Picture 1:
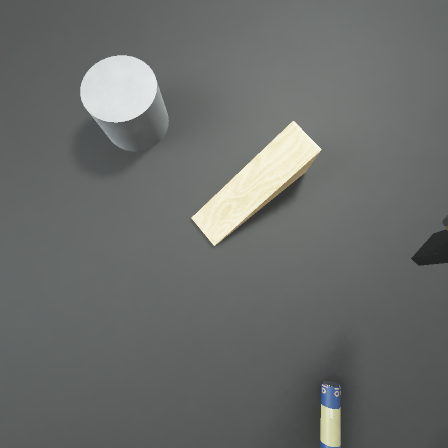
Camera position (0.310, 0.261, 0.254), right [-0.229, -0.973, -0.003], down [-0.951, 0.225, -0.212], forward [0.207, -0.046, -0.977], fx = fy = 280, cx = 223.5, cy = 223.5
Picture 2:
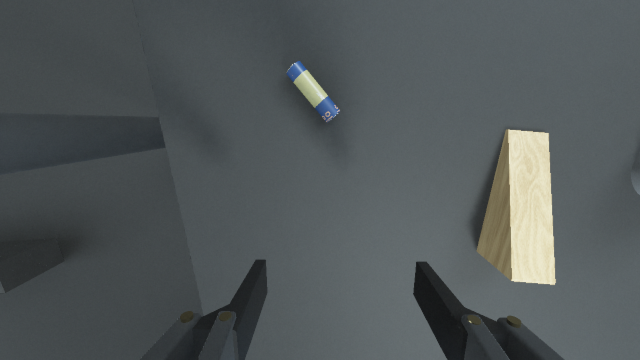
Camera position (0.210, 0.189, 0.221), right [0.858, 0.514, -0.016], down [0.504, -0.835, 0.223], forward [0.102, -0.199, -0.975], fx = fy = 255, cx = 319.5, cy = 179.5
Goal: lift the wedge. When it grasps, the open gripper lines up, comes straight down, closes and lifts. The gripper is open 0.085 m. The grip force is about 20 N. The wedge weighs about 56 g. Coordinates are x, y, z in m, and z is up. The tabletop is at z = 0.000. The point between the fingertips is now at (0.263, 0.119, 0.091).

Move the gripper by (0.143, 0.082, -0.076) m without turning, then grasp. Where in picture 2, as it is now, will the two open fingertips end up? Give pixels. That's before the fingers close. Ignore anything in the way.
(476, 228) and (576, 229)

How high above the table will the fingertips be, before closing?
0.015 m

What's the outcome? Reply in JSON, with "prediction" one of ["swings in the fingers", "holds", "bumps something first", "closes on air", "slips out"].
{"prediction": "holds"}
